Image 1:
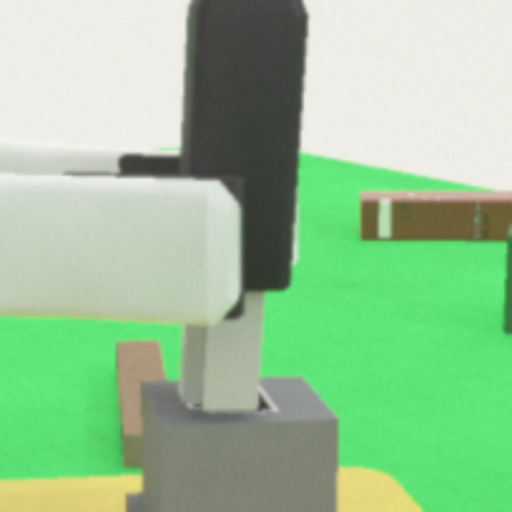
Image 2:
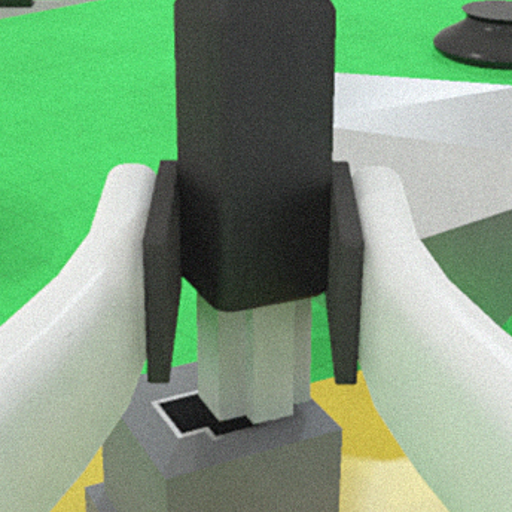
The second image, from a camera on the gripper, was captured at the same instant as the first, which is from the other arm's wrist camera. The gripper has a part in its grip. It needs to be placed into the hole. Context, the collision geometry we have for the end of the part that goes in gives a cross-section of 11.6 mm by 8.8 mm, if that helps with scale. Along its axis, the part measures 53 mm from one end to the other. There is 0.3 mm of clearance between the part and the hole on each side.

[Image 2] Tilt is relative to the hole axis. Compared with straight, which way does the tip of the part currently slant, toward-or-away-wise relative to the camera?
Toward the camera

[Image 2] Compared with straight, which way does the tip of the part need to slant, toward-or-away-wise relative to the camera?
Away from the camera

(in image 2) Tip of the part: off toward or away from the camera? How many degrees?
Toward, 3°

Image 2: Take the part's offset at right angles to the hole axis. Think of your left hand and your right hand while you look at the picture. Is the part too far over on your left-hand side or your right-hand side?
It's too far over on the right-hand side.

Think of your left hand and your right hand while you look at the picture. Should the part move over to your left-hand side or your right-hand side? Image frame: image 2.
It should move over to the left-hand side.

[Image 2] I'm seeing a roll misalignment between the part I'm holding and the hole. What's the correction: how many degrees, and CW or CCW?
3° CCW

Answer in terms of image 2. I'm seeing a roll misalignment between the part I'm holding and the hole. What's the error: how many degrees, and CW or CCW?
3° CW
